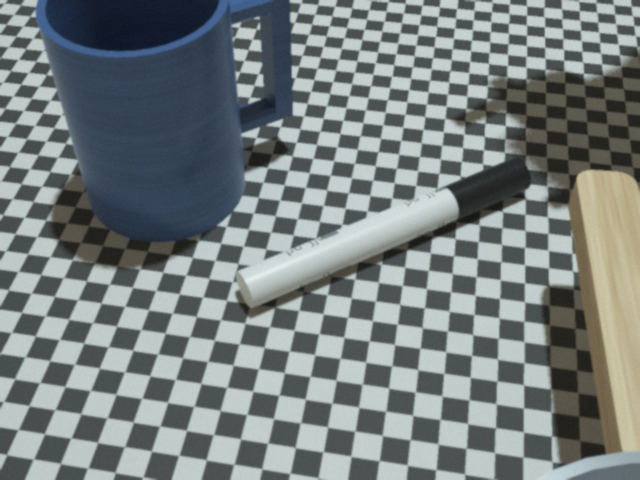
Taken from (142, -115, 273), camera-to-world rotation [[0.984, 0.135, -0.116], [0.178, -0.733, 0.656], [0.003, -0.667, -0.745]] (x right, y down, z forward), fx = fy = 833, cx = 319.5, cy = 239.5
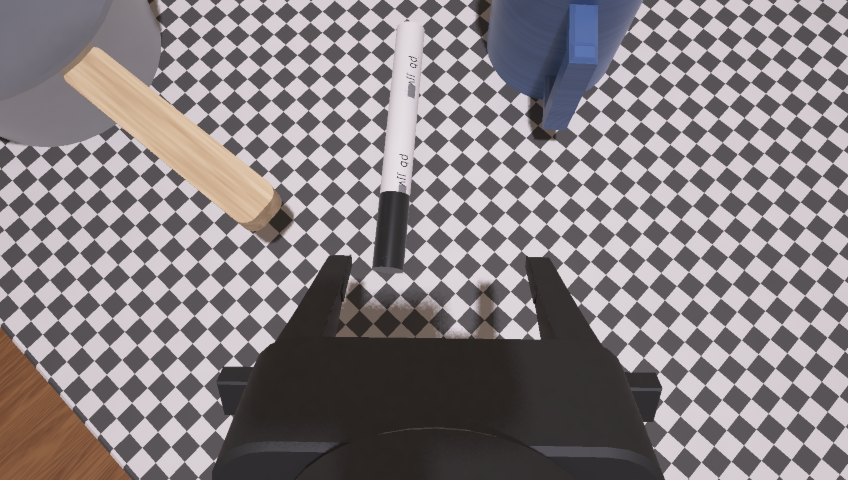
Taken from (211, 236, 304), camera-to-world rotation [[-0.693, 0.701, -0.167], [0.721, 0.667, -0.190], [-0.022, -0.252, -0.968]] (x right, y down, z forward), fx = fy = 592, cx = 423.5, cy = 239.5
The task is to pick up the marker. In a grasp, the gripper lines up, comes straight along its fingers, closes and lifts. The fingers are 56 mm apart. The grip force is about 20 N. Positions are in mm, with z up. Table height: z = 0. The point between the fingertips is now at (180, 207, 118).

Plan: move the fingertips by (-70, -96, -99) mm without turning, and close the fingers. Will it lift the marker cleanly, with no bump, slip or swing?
No.

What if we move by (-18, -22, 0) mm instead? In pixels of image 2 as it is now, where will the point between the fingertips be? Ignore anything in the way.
(426, 177)

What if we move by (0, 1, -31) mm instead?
(439, 279)
